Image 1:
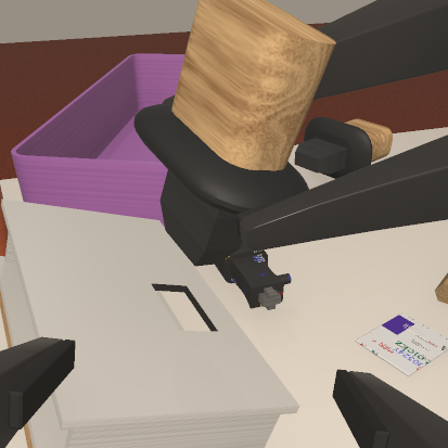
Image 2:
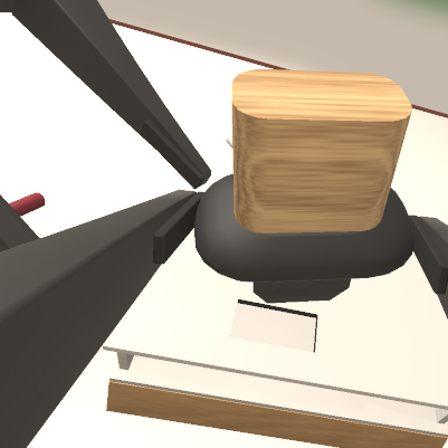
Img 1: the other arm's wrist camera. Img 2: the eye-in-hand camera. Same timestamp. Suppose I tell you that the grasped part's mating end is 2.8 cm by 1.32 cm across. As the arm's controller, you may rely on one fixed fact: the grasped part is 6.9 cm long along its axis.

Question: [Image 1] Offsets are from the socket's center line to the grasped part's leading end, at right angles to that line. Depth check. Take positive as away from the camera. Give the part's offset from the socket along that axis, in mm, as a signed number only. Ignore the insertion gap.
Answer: +1.5
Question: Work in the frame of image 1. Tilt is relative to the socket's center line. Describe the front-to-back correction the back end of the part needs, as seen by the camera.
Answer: Leaning away from the camera
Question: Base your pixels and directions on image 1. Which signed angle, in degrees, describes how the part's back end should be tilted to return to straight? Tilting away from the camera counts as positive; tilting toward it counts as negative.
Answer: +9°
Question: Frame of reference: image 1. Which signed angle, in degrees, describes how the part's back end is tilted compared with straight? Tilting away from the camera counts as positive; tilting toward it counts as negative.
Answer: -9°
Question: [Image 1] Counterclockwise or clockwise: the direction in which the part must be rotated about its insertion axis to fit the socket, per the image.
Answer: clockwise
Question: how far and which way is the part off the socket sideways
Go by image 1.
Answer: 3.3 mm left
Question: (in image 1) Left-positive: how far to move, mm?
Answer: -3.3 mm
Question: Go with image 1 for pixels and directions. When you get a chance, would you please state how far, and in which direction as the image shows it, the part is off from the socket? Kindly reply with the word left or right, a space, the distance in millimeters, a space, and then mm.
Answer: left 3.3 mm
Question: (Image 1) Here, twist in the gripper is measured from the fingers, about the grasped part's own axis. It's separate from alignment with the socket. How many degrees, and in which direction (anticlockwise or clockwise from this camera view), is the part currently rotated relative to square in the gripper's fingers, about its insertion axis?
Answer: 11°, anticlockwise
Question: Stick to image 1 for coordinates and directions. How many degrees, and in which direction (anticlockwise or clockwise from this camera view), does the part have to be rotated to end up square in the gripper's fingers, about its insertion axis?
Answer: 11°, clockwise
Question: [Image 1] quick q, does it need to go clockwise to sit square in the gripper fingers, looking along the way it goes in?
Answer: yes
